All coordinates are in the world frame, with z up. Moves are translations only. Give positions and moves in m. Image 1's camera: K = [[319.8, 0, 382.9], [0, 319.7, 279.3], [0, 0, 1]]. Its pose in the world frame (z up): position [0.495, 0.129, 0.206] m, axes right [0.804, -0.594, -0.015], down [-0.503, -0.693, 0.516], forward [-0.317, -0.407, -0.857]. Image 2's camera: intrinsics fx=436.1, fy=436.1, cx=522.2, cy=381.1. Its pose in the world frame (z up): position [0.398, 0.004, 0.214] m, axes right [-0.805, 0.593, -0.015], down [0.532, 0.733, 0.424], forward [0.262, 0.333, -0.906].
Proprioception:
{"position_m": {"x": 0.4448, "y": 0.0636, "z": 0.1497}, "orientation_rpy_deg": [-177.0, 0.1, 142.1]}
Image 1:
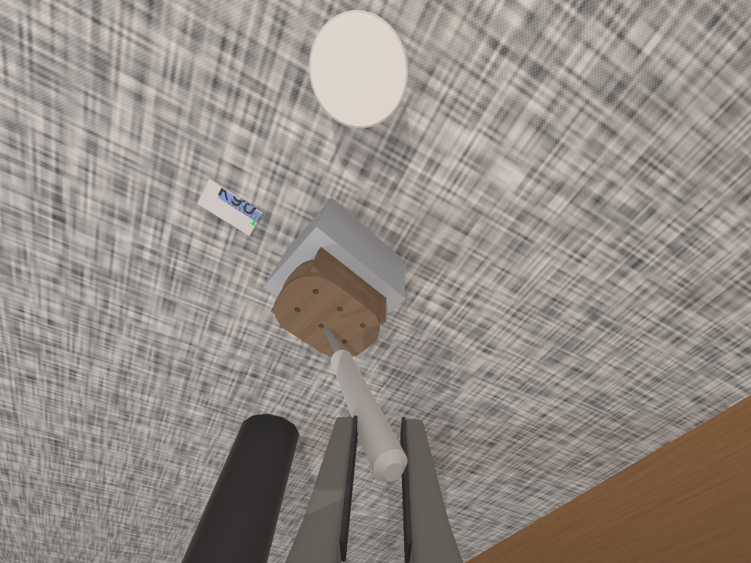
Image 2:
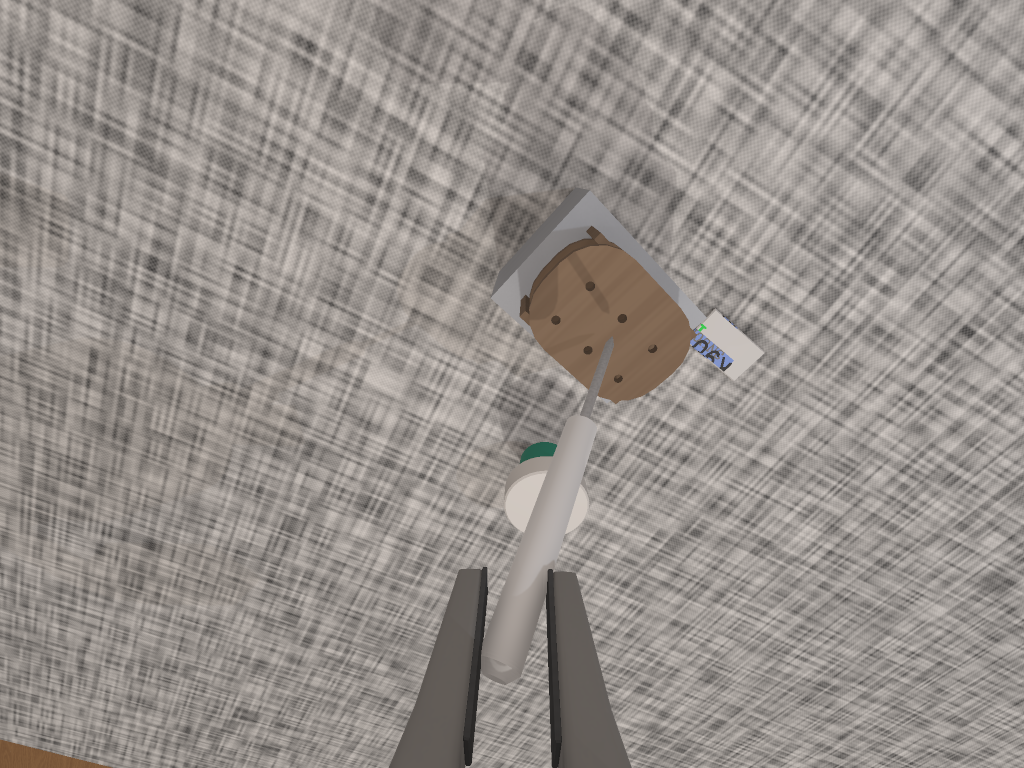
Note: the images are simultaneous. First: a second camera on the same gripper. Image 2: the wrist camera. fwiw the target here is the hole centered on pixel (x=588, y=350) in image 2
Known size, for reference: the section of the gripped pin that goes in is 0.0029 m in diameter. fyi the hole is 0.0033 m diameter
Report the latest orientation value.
[-177.0, 0.1, 142.1]
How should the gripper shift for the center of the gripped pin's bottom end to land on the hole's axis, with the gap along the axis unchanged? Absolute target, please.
{"x": 0.4548, "y": 0.0654, "z": 0.1497}
